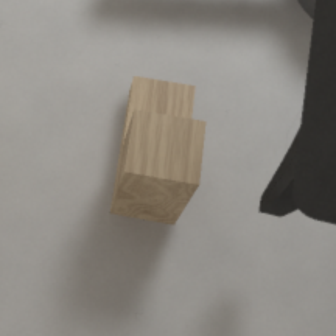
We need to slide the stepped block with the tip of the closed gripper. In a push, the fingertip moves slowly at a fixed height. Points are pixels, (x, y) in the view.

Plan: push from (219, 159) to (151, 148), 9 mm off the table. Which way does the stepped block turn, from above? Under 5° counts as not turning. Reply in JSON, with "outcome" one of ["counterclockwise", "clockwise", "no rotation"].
{"outcome": "counterclockwise"}
